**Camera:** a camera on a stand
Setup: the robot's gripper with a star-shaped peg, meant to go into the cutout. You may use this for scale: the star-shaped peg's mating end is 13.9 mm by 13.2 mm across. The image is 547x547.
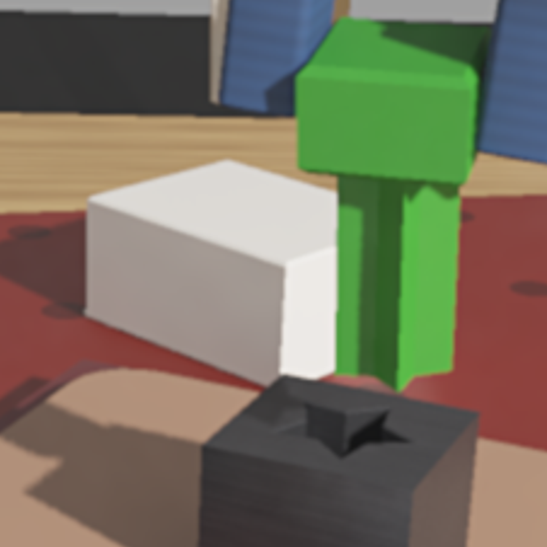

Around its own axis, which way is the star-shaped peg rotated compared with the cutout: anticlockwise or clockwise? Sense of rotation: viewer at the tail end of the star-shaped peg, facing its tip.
anticlockwise
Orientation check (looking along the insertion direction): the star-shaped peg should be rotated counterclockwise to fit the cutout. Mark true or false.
False
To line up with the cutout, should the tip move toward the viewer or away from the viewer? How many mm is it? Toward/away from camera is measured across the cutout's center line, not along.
away, 7.0 mm
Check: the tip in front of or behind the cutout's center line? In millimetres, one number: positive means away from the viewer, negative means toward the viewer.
-7.0
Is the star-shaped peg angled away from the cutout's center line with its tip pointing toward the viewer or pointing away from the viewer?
away
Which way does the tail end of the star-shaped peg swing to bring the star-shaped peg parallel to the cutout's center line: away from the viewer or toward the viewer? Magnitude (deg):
away, 6°
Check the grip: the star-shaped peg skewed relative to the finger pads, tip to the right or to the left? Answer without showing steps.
right
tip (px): [390, 363]
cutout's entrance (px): [344, 427]
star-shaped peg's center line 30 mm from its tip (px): [397, 123]
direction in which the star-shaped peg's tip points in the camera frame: [0.01, 0.87, 0.50]
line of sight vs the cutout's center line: 66°
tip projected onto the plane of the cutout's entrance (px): [383, 454]
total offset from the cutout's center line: 8.6 mm
